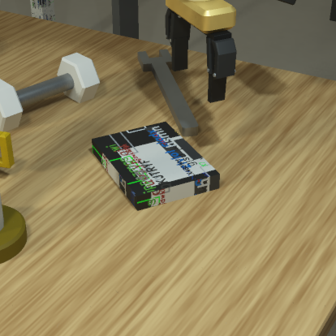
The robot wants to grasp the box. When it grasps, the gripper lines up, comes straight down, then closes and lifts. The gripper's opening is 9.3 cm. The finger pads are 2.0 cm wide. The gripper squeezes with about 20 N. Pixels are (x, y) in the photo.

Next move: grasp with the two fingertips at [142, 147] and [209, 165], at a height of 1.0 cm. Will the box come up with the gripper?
No
